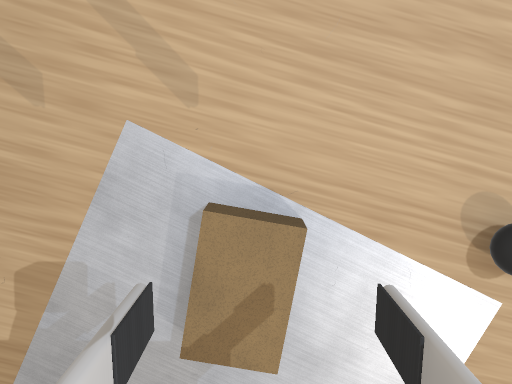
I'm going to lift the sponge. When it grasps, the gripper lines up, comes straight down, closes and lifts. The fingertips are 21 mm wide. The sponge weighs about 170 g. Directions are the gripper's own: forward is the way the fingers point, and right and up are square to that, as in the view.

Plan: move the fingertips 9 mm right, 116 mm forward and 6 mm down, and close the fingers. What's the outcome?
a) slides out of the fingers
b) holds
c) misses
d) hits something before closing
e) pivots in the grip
d

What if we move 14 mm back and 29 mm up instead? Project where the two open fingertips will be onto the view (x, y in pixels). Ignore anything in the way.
(139, 245) and (393, 247)

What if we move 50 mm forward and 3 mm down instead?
(179, 268) and (345, 269)

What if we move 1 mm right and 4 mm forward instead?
(158, 302) and (374, 303)

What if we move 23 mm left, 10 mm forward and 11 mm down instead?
(106, 319) and (312, 320)
